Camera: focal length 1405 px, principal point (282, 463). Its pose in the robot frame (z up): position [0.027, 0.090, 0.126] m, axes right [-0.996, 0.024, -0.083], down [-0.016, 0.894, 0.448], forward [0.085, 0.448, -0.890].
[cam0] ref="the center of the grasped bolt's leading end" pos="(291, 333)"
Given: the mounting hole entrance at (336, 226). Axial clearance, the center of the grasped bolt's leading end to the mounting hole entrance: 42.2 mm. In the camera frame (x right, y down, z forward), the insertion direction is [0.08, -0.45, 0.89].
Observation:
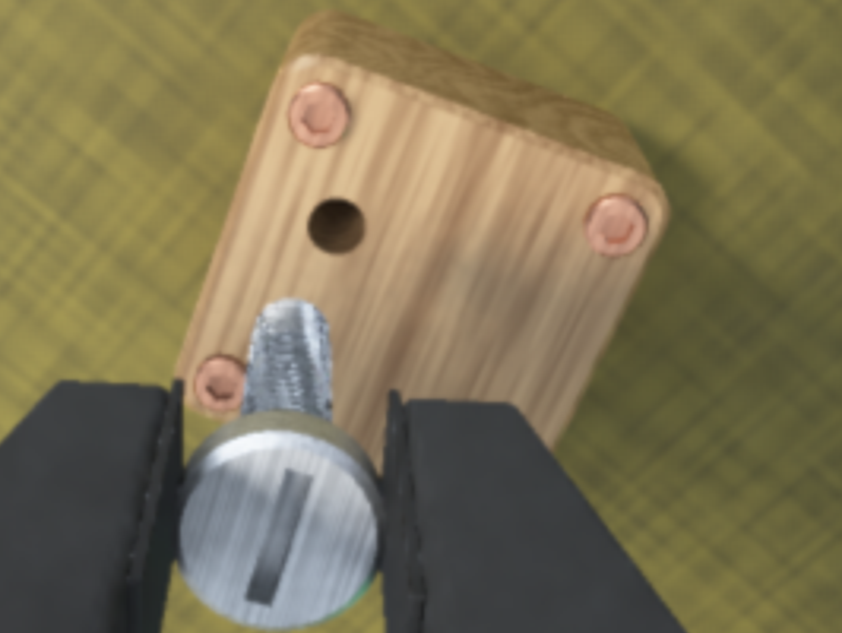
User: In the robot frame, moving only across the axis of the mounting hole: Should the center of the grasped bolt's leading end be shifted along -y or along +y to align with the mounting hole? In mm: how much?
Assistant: +y, 4.4 mm

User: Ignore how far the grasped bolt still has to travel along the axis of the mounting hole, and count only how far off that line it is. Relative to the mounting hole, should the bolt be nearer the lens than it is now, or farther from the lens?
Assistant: Farther

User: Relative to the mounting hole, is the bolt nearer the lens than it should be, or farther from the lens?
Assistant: Nearer

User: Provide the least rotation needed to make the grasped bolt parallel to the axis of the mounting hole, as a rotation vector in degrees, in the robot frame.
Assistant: [-5, 4, 0]

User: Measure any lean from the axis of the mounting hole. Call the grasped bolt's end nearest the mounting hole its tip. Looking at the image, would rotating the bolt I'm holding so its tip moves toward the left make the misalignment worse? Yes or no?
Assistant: Yes

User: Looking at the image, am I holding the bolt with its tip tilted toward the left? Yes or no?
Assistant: Yes

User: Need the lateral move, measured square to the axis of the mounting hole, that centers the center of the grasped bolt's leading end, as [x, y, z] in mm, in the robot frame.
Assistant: [-1.4, 4.4, 0.0]

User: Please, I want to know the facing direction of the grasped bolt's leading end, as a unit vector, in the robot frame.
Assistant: [0.06, 0.09, -0.99]
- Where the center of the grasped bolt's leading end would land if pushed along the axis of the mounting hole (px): (322, 185)
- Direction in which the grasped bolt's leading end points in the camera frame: [0.02, -0.36, 0.93]
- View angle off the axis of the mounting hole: 17°

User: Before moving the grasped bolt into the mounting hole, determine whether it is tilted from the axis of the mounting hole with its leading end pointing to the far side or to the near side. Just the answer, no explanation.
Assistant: Far side

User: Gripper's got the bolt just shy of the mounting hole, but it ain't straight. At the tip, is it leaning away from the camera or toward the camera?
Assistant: Away
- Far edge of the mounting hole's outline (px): (331, 254)
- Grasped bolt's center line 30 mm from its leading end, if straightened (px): (251, 522)
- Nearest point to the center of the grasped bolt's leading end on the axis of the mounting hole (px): (310, 386)
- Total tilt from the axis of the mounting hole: 7°
